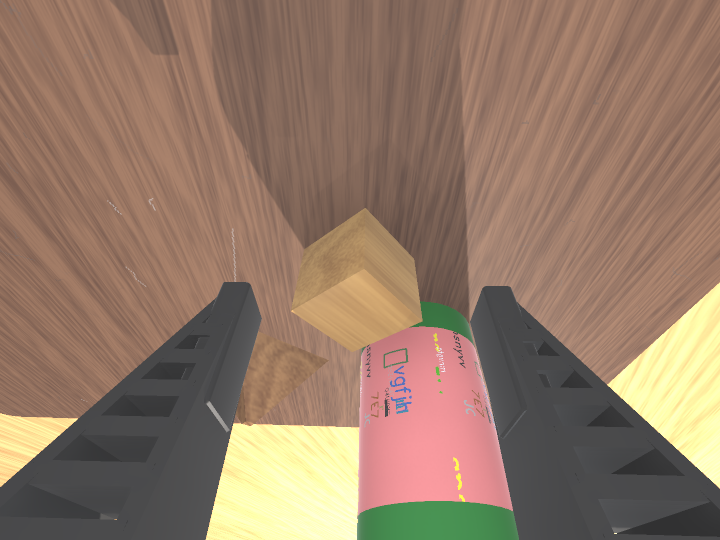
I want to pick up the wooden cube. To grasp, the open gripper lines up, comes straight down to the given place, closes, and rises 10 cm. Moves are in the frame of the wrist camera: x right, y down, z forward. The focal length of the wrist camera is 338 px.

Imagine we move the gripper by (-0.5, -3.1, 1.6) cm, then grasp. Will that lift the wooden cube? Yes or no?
No

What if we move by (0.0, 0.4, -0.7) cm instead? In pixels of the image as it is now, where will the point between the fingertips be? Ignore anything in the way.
(366, 321)

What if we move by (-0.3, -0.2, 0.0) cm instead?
(354, 297)

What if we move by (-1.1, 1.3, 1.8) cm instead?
(332, 335)
